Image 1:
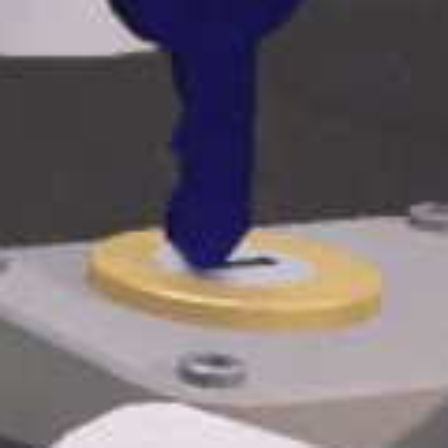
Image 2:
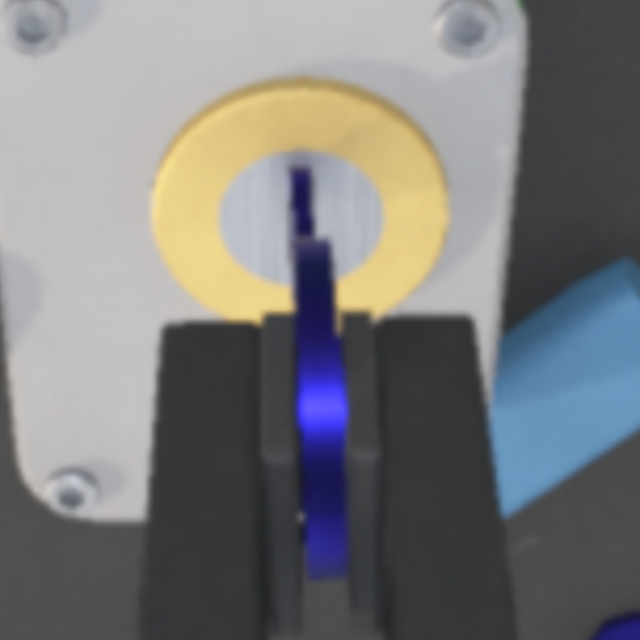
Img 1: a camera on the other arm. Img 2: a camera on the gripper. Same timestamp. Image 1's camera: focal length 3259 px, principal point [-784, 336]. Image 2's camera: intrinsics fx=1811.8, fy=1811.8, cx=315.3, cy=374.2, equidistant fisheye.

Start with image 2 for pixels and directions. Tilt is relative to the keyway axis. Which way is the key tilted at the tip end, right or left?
Left

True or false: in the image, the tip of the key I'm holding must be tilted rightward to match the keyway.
True

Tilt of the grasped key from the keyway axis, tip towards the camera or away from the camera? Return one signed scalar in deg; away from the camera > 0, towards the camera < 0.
4

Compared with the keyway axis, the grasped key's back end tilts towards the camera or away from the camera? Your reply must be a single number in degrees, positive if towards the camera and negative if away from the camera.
4

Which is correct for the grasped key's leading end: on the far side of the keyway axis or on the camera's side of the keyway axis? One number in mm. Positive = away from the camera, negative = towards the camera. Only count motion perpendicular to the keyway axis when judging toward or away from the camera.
-3.5

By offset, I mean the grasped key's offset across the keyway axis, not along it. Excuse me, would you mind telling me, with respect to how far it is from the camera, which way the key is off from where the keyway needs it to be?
Too near the camera

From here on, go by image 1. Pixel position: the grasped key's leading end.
[205, 264]

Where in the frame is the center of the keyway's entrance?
[234, 264]

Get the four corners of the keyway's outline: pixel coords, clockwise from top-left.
[185, 265], [268, 257], [282, 263], [200, 271]

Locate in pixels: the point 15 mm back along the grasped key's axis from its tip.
[209, 110]

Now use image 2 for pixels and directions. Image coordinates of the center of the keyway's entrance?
[301, 220]

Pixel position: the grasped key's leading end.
[299, 189]

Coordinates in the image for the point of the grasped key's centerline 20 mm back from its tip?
[310, 312]

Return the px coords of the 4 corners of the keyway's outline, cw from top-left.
[289, 176], [314, 176], [312, 262], [288, 262]

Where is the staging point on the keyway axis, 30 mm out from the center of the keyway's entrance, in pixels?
[305, 441]

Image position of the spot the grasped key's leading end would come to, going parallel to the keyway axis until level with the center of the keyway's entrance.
[299, 187]

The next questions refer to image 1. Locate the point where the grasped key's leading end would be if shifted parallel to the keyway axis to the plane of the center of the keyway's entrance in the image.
[204, 267]
